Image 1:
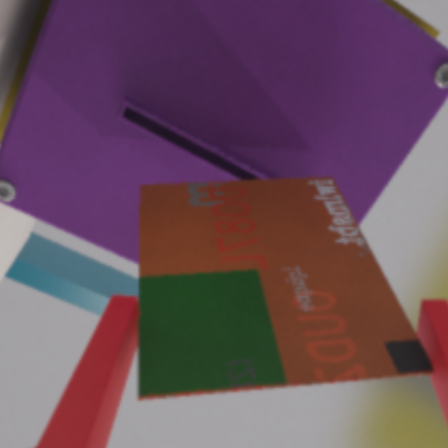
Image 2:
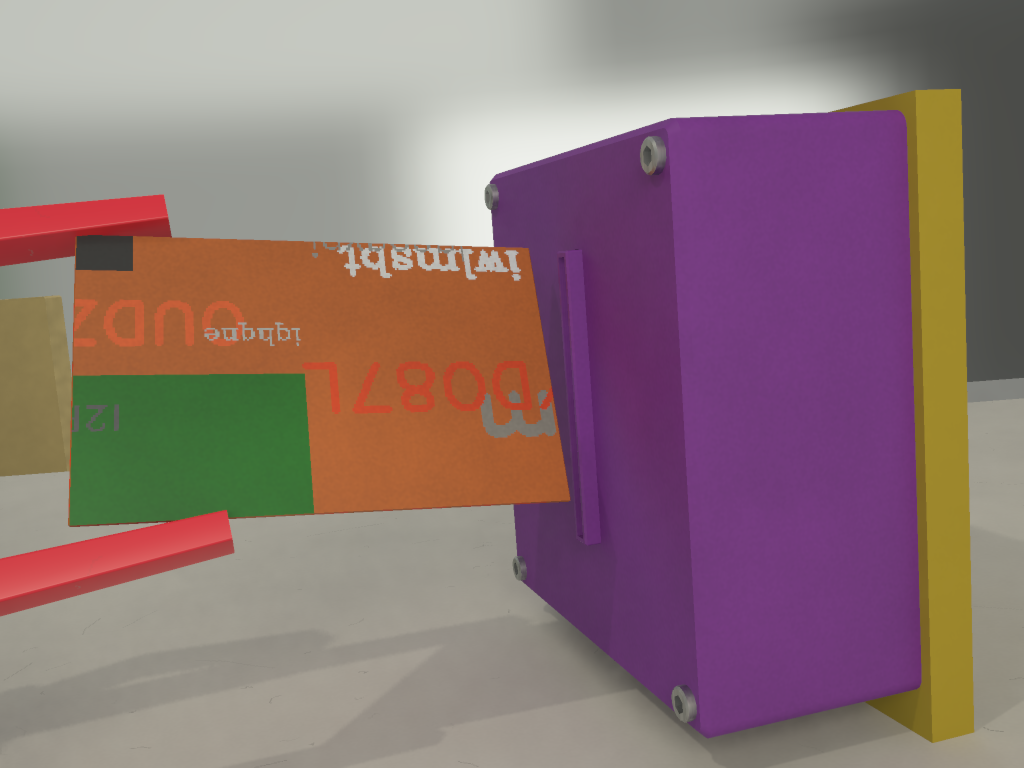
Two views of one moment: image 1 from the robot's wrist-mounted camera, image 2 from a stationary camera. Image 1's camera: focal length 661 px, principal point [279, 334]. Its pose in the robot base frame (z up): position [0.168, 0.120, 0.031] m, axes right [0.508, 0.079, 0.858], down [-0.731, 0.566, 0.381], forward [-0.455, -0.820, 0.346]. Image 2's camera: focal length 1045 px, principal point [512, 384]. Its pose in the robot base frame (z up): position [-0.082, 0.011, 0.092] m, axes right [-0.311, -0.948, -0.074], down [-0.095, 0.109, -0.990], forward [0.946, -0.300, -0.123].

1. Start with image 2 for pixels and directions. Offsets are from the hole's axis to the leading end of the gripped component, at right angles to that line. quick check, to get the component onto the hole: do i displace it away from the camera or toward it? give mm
away from the camera, 1.9 mm

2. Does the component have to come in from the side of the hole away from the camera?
No

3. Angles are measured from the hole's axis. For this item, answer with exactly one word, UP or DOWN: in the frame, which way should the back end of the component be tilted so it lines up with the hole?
DOWN

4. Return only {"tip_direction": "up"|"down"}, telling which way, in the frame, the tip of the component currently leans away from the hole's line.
{"tip_direction": "down"}

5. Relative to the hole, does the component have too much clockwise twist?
No.

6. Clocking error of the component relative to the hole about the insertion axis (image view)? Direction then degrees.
CCW 29 deg

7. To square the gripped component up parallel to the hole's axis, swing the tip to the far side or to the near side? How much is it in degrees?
near side, 1°

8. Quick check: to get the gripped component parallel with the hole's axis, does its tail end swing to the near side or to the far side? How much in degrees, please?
far side, 1°
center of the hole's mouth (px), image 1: [217, 161]
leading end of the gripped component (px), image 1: [237, 181]
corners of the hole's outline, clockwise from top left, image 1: [126, 106], [305, 201], [299, 210], [121, 116]
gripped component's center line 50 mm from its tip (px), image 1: [263, 277]
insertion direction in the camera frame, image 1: [-0.08, -0.57, 0.82]
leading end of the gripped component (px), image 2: [548, 368]
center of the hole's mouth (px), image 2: [570, 399]
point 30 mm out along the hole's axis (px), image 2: [423, 417]
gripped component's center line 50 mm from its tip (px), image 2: [288, 370]
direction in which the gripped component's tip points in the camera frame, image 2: [0.95, -0.01, 0.31]
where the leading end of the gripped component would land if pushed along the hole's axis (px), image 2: [570, 366]
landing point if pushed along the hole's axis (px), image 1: [237, 175]

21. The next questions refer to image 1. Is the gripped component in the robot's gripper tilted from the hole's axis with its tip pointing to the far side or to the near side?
near side

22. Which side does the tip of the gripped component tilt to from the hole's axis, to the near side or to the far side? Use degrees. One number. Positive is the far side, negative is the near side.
-3
